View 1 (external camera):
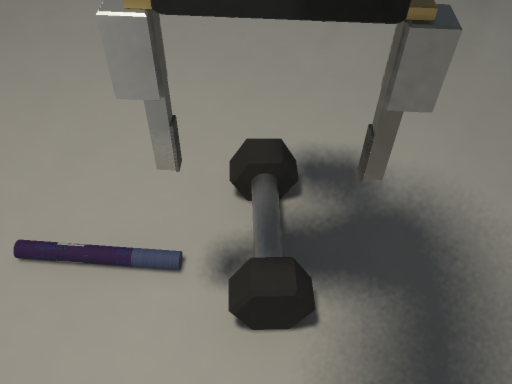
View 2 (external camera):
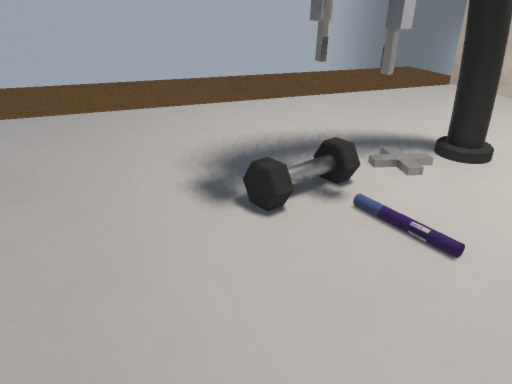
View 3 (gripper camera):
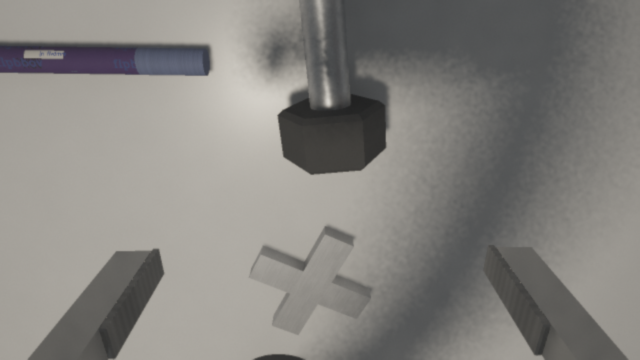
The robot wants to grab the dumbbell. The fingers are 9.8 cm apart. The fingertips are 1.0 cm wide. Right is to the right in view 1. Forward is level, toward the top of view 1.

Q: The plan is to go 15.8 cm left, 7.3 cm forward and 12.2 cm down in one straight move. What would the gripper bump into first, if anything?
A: Nothing
